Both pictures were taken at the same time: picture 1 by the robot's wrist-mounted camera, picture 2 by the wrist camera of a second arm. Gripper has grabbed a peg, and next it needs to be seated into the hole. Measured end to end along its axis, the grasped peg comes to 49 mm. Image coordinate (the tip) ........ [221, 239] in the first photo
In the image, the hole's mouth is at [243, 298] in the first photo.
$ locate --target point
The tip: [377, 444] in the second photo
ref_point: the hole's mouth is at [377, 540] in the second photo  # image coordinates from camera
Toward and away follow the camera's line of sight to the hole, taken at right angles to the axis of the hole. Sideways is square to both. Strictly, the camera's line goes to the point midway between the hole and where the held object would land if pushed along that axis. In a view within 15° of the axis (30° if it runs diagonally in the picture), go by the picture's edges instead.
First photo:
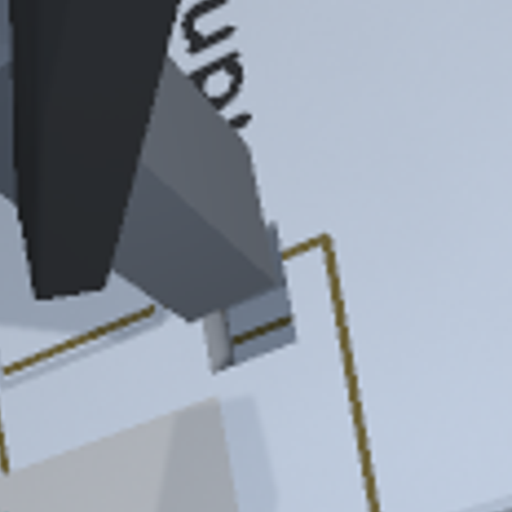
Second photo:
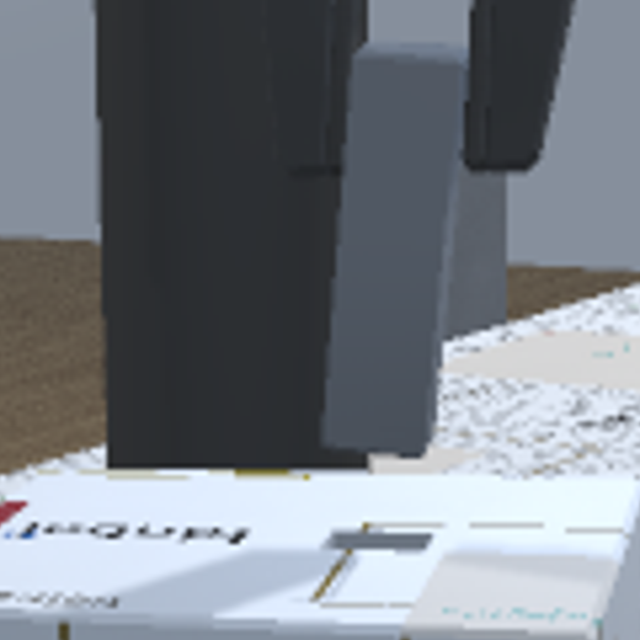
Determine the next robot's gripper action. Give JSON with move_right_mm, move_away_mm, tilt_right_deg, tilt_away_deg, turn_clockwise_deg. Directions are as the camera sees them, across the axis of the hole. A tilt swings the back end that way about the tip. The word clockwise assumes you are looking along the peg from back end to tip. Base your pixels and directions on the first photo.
{"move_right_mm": -1.1, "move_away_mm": 0.3, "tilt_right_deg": 7, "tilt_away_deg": 4, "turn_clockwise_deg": 0}
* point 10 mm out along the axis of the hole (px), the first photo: [215, 254]
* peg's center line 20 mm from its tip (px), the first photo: [133, 161]
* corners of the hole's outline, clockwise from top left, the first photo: [190, 256], [275, 220], [297, 341], [211, 374]
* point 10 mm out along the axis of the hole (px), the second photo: [376, 462]
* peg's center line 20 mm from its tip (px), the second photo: [391, 289]
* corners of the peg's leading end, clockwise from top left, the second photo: [338, 430], [428, 440], [418, 459], [327, 449]
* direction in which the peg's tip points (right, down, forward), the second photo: [0.01, 0.93, 0.35]
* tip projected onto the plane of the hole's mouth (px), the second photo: [378, 538]
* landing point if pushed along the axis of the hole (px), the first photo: [253, 293]
